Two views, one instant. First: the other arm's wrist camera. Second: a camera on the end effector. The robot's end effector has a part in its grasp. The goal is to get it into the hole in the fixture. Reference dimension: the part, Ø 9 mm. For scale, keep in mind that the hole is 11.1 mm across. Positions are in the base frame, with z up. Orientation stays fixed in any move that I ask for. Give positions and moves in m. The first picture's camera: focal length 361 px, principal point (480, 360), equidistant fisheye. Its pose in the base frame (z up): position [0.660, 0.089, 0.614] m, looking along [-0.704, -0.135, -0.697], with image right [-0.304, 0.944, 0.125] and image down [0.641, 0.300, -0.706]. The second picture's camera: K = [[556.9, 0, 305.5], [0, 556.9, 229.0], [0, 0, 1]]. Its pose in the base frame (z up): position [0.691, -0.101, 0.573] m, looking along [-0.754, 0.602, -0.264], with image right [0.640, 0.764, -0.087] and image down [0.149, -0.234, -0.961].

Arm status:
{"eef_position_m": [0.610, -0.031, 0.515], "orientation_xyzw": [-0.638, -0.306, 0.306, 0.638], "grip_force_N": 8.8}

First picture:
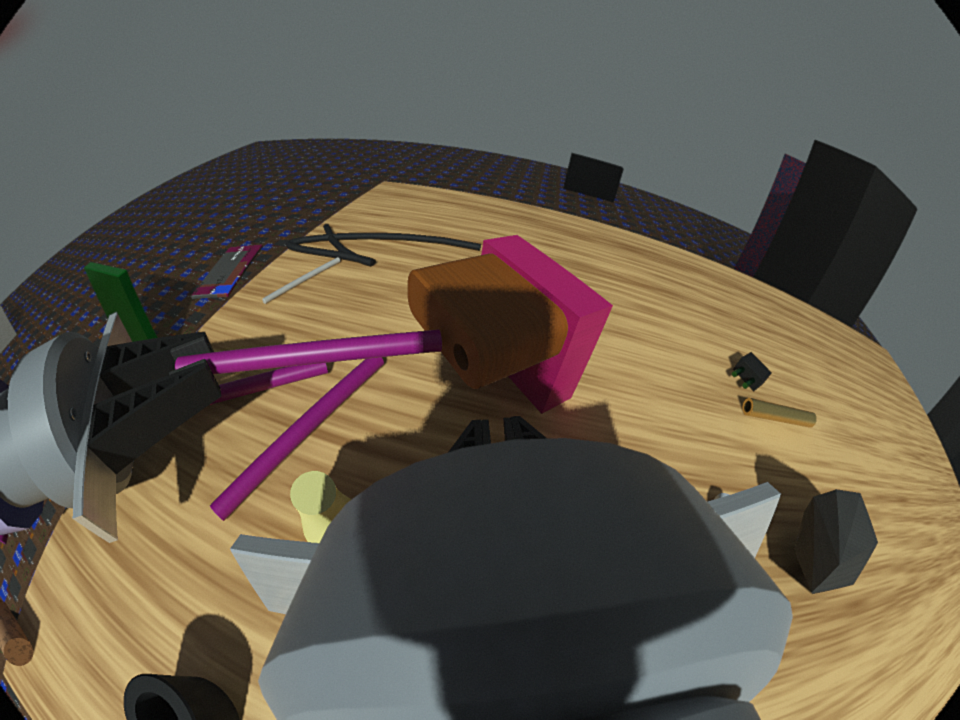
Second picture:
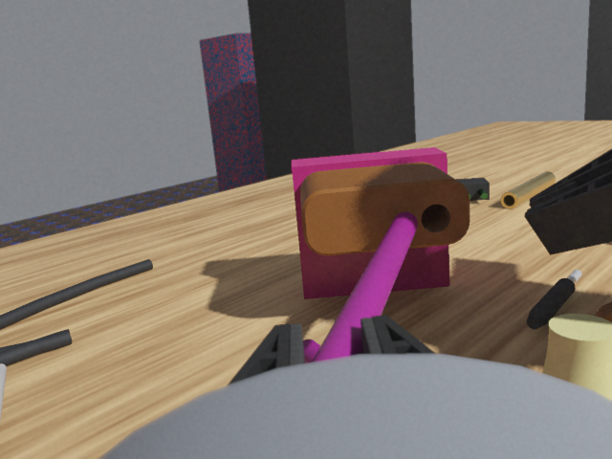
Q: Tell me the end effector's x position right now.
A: 0.610

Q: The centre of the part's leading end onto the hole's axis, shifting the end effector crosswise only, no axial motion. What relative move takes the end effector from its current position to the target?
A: [0.007, 0.009, 0.000]

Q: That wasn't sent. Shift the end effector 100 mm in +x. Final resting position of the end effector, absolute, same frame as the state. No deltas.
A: [0.710, -0.031, 0.515]
